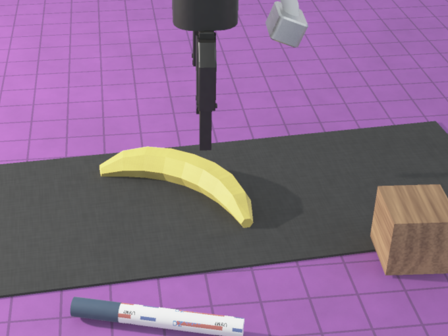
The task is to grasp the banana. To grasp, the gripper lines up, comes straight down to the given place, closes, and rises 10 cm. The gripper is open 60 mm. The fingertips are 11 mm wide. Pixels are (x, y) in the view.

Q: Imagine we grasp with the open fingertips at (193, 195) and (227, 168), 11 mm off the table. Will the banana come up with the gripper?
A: Yes.
